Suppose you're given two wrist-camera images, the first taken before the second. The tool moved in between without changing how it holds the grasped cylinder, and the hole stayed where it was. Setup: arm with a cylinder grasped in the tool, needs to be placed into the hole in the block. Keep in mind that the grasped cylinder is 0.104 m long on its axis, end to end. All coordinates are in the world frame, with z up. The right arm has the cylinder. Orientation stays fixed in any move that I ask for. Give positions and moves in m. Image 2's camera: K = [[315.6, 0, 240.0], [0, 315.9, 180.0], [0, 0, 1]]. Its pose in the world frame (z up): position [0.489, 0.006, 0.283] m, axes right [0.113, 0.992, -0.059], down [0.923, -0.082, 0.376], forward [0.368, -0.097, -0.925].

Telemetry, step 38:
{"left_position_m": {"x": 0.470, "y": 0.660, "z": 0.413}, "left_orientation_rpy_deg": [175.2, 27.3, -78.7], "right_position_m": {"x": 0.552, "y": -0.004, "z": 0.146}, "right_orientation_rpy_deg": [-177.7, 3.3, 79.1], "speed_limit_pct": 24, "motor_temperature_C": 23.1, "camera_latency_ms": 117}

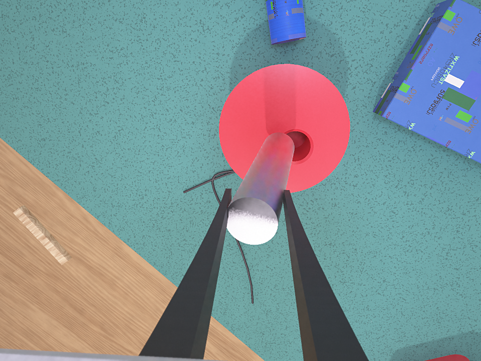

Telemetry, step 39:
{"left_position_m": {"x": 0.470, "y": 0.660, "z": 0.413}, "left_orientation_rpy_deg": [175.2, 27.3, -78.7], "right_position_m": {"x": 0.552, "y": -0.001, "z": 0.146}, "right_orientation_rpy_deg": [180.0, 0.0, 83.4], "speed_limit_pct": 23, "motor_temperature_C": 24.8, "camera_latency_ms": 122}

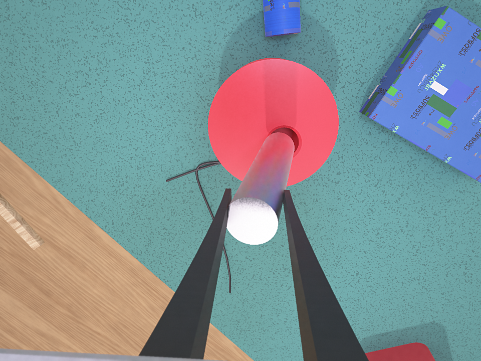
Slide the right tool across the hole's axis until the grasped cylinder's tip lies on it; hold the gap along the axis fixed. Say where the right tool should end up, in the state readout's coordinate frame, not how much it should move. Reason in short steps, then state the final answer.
Now at {"x": 0.552, "y": -0.001, "z": 0.146}
Move by {"x": 0.002, "y": 0.005, "z": 0.000}
x: 0.552 + 0.002 = 0.554
y: -0.001 + 0.005 = 0.004
z: 0.146 + 0.000 = 0.146
So: {"x": 0.554, "y": 0.004, "z": 0.146}

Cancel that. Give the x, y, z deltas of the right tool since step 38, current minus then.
{"x": 0.000, "y": 0.003, "z": 0.000}
